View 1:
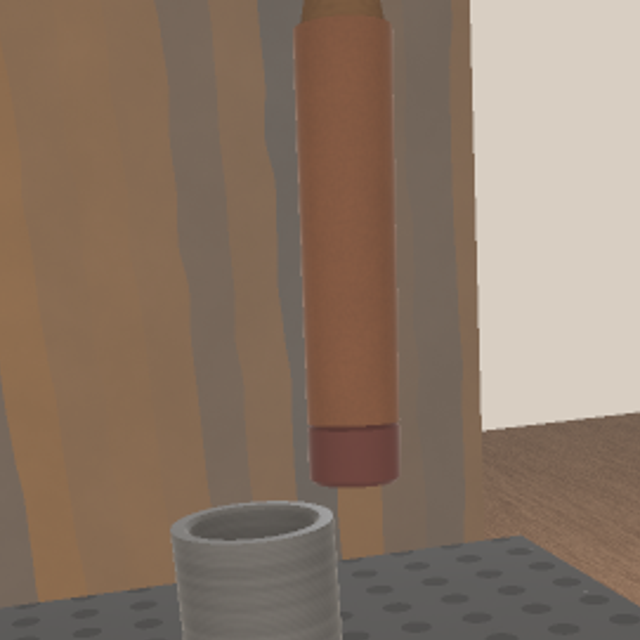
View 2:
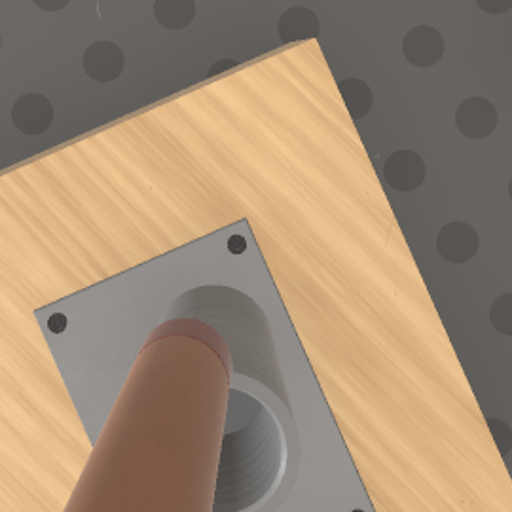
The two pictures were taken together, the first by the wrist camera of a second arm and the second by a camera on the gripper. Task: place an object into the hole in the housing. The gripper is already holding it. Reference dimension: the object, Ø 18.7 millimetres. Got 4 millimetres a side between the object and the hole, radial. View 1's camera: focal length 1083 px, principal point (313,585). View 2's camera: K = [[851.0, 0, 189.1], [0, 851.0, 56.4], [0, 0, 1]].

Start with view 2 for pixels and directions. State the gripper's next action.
Tilt the object's tail end 5° right, pivoting on its leading end. Shift the object 6.6 mm right and 21.2 mm farther from the camera. Then push it straight in.
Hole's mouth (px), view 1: (251,521)
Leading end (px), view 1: (355,481)
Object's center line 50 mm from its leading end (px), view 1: (348,225)
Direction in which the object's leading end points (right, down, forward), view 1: [0.04, 0.97, 0.23]
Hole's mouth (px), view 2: (218,452)
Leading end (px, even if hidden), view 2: (185,363)
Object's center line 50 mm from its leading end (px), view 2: (147,487)
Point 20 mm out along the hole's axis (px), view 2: (220,502)
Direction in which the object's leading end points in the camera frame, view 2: [0.10, 0.01, 0.99]
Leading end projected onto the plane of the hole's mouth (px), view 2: (186,350)
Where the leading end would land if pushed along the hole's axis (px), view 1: (357,516)
